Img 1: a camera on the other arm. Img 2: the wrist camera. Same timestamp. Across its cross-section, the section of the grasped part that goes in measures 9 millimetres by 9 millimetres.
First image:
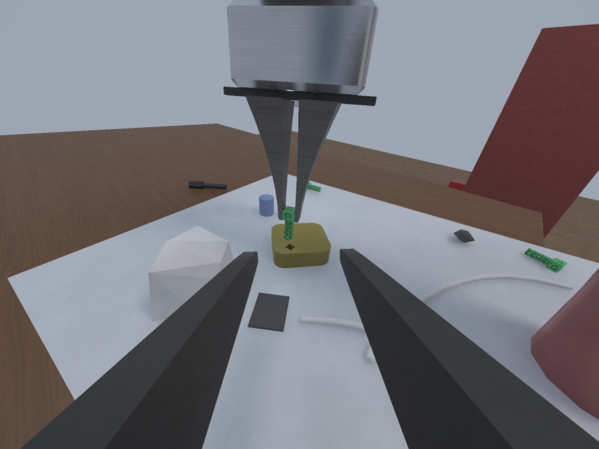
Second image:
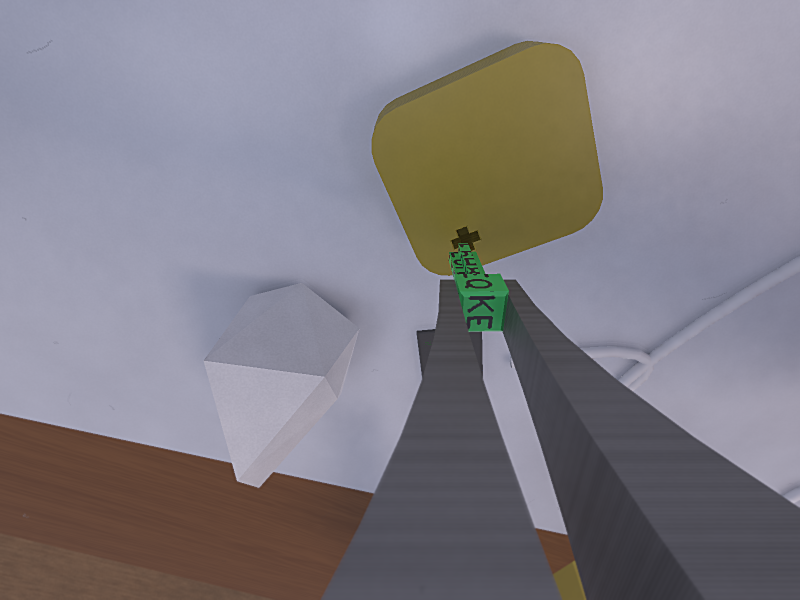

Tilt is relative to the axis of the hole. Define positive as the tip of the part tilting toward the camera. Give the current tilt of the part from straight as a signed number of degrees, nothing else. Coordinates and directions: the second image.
-2

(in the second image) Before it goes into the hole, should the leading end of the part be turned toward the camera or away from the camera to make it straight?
toward

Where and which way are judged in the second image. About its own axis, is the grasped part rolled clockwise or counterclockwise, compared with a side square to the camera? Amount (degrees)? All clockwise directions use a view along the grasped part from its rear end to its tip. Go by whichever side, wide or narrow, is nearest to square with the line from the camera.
clockwise, 21°

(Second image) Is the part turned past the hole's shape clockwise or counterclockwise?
clockwise

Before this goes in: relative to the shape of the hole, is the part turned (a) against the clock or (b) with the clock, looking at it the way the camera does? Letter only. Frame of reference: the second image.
b

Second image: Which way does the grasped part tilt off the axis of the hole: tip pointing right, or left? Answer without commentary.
left
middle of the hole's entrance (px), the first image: (290, 246)
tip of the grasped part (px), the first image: (288, 238)
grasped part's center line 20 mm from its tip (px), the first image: (289, 222)
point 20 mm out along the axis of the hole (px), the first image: (290, 232)
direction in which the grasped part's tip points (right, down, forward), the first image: [-0.09, 0.86, 0.50]
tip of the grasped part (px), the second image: (462, 255)
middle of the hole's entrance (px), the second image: (465, 240)
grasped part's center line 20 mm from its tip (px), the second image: (472, 284)
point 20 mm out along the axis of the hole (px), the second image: (474, 267)
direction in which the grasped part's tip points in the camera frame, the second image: [-0.03, -0.50, 0.86]
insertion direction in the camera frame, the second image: [-0.01, -0.54, 0.84]
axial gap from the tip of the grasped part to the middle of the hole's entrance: 11.2 mm
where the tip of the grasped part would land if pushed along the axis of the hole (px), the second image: (458, 241)
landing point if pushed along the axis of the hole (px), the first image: (287, 246)

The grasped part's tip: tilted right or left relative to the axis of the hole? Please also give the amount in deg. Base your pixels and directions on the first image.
left, 2°

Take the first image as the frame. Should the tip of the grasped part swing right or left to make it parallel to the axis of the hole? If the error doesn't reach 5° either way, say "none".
none
